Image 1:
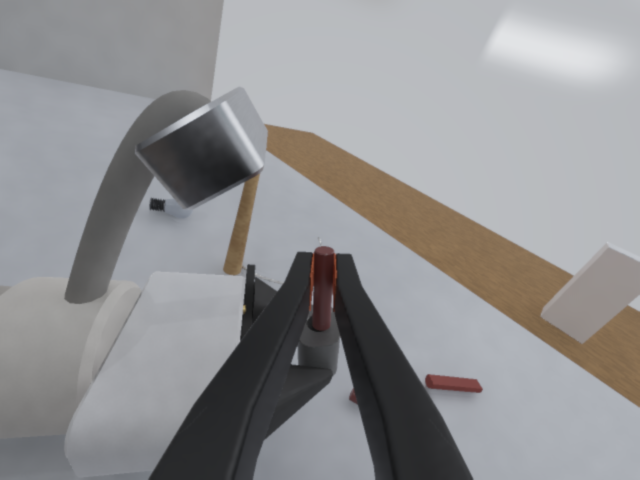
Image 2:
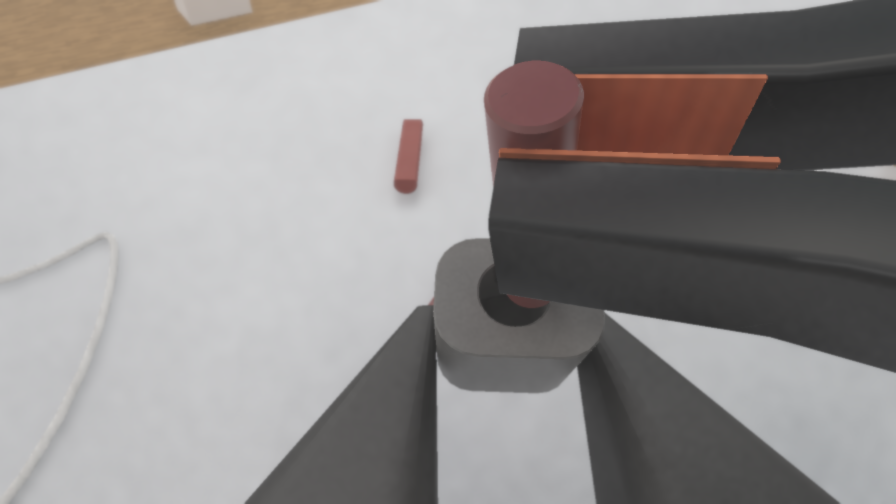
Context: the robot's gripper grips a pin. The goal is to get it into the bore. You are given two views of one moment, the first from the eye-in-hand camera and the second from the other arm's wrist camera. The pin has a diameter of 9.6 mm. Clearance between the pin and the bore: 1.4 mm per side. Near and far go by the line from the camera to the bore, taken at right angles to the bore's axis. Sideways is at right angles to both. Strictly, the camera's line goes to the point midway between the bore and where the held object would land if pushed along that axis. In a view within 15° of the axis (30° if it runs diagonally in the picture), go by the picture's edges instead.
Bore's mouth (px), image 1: [318, 322]
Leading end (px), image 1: [321, 325]
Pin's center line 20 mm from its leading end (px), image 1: [322, 293]
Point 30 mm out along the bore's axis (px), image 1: [319, 279]
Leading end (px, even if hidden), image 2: [531, 283]
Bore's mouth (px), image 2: [514, 292]
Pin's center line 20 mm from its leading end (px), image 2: [531, 223]
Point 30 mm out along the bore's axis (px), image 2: [542, 196]
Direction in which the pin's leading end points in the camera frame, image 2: [0.14, 0.47, 0.87]
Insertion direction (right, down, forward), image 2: [0.00, 0.46, 0.89]
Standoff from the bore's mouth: 1.0 mm
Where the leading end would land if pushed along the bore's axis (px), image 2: [530, 285]
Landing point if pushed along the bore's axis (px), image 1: [321, 326]
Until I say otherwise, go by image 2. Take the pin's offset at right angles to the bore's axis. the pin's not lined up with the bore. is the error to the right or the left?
to the right
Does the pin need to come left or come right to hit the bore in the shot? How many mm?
Left, 2.3 mm
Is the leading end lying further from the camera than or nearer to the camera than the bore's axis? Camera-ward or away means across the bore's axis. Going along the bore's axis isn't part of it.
Further
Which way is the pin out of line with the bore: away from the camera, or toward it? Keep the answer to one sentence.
It is out of line away from the camera.
